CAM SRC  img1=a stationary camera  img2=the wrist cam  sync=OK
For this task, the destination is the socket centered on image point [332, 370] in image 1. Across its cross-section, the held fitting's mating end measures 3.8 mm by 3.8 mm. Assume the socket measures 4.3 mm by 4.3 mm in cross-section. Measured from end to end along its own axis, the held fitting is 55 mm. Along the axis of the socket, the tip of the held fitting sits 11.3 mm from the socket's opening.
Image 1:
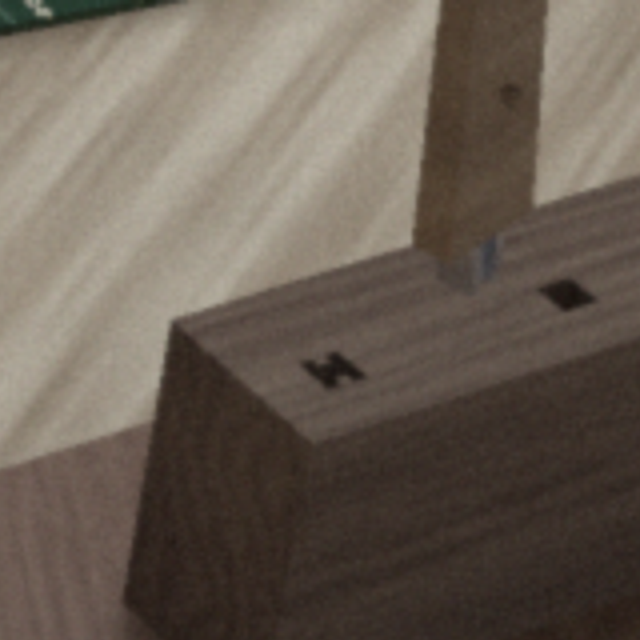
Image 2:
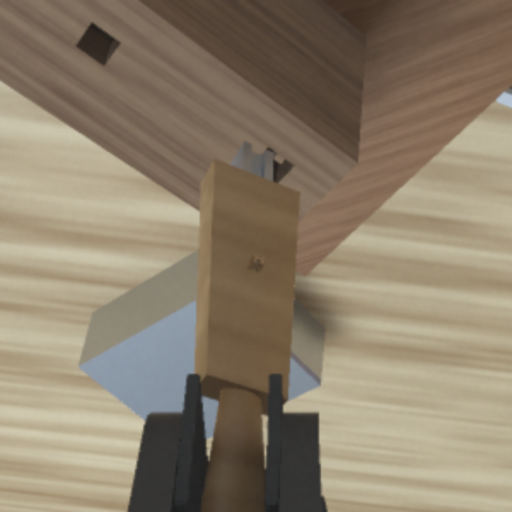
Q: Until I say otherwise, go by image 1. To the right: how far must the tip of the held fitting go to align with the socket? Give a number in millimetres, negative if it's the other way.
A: -9

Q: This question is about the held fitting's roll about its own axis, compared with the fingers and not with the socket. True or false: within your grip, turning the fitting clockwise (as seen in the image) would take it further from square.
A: True

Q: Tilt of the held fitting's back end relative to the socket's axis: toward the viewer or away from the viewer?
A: toward

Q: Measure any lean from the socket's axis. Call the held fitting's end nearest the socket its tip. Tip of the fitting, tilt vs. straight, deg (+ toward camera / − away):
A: -3°

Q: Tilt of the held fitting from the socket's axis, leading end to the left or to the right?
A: right
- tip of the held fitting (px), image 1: (467, 279)
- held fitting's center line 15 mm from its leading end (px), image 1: (481, 126)
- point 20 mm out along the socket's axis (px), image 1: (373, 169)
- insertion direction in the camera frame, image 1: [-0.09, 0.72, 0.68]
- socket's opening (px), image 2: (271, 166)
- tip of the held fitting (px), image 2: (252, 157)
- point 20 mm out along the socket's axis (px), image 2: (257, 269)
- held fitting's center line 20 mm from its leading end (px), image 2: (246, 284)
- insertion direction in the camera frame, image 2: [0.07, -0.80, 0.60]
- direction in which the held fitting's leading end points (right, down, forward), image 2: [0.01, -0.85, 0.52]
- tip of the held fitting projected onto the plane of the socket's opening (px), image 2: (261, 101)
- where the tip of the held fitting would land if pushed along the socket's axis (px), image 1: (443, 391)

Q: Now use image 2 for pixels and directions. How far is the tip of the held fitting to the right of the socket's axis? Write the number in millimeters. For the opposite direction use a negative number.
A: -3

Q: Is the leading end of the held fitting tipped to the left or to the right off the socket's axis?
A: left

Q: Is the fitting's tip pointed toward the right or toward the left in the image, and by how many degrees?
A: Toward the left, 4°

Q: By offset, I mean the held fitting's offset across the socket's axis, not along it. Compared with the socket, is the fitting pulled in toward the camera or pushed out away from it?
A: Pulled in

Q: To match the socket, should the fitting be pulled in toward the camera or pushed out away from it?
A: Pushed out
